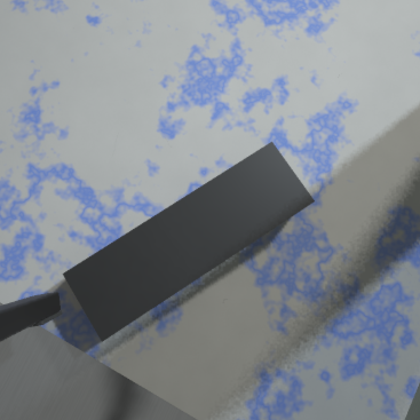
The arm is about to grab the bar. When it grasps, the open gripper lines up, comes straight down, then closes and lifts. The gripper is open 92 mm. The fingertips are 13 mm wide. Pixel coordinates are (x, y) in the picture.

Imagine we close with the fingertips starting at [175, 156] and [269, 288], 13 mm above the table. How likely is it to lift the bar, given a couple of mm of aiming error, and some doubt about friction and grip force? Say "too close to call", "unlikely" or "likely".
likely
